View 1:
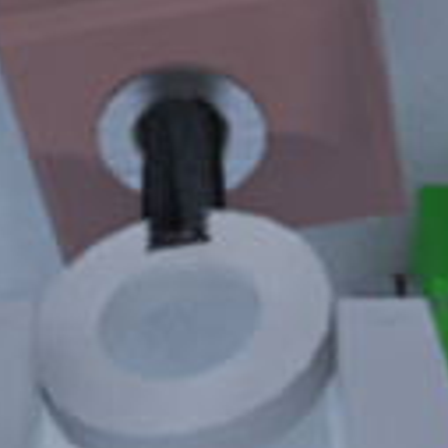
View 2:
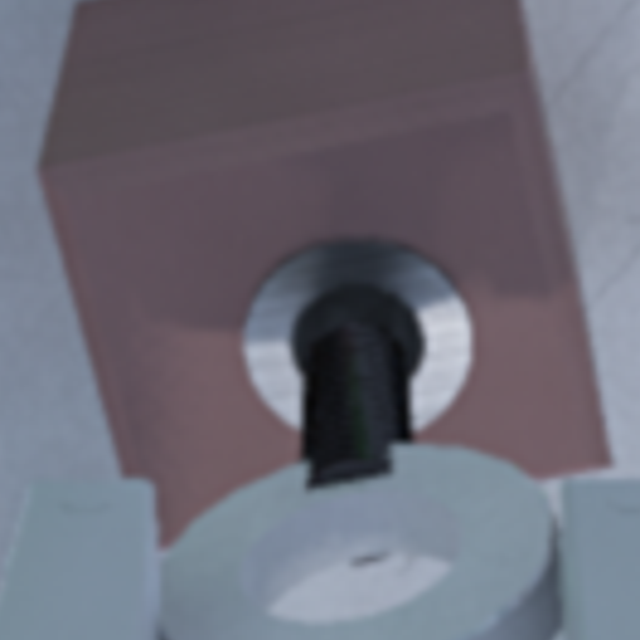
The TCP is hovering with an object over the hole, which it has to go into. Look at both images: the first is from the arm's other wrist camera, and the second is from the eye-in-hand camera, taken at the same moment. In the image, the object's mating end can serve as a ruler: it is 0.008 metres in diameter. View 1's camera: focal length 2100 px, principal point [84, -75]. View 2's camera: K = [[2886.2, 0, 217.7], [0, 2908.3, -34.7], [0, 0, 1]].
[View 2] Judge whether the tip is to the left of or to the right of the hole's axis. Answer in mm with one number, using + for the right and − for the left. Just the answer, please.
-0.1
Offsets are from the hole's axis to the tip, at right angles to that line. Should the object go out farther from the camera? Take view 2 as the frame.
No
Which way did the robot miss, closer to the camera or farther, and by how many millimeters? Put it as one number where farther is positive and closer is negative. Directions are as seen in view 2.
+1.8 mm
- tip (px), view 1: [182, 123]
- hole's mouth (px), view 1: [181, 136]
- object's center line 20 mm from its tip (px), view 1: [184, 267]
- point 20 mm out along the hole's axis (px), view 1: [183, 281]
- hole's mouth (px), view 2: [357, 344]
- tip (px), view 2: [356, 366]
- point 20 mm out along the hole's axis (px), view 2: [359, 490]
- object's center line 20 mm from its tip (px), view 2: [358, 514]
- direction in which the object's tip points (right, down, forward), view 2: [0.04, -0.35, 0.94]
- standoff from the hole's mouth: 0.1 mm
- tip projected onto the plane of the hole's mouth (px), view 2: [356, 365]
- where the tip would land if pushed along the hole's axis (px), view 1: [182, 122]
